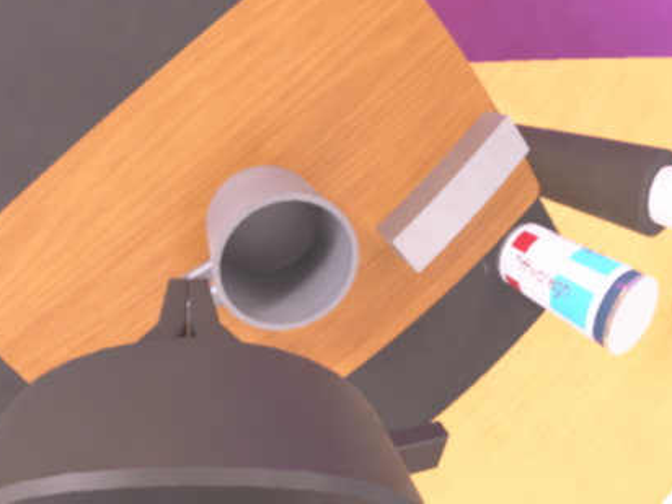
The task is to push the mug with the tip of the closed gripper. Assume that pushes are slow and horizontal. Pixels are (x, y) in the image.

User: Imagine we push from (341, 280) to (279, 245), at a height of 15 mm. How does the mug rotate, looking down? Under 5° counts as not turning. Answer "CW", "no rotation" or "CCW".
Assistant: no rotation
